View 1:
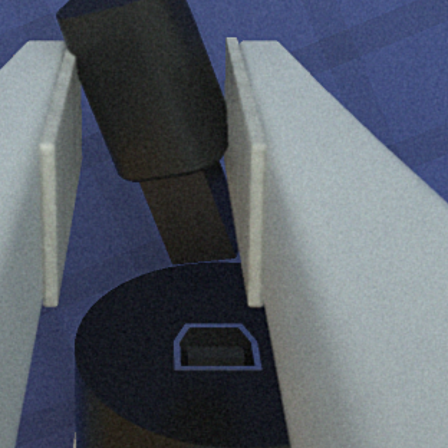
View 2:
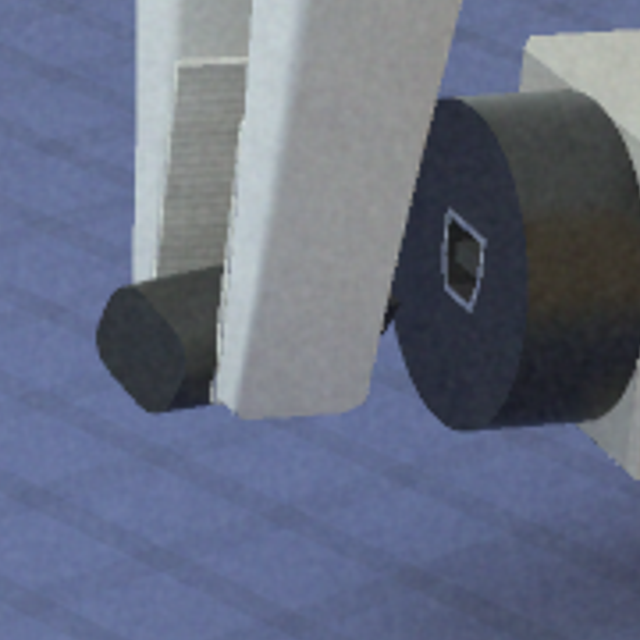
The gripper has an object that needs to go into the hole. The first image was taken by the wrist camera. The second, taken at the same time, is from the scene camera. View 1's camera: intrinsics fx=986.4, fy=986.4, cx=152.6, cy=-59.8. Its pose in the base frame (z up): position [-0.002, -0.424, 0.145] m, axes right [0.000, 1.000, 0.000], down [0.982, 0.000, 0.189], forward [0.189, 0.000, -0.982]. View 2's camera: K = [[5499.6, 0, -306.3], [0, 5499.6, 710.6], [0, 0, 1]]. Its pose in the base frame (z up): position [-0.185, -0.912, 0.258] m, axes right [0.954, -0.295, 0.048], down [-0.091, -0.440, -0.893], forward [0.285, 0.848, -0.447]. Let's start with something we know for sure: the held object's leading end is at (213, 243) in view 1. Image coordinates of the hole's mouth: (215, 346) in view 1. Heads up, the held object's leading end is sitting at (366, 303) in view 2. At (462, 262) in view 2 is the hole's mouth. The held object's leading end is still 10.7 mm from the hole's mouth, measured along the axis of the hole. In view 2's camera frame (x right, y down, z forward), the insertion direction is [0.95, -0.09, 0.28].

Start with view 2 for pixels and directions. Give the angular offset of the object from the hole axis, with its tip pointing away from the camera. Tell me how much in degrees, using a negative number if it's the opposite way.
20
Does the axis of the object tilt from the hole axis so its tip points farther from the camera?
yes
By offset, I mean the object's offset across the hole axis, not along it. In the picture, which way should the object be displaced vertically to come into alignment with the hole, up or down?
Up
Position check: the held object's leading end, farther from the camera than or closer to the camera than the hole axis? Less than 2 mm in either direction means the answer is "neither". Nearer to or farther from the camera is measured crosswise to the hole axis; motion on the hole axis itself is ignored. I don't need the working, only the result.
neither
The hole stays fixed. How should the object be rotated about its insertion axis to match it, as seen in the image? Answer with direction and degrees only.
counterclockwise 21 degrees
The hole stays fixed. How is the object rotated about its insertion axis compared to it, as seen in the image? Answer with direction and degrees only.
clockwise 21 degrees
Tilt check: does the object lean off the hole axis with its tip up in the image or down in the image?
up
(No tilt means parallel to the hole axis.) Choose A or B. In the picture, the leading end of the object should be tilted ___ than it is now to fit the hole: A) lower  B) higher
A
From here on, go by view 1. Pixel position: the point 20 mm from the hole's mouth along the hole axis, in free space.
(217, 182)
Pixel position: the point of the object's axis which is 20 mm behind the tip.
(154, 92)
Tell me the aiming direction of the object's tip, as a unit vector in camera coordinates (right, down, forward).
[0.34, 0.91, 0.23]
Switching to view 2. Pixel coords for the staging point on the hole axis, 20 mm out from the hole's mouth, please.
(289, 275)
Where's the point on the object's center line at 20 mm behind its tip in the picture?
(228, 331)
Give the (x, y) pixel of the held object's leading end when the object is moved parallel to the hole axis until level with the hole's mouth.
(459, 296)
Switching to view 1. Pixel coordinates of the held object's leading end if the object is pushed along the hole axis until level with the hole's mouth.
(212, 327)
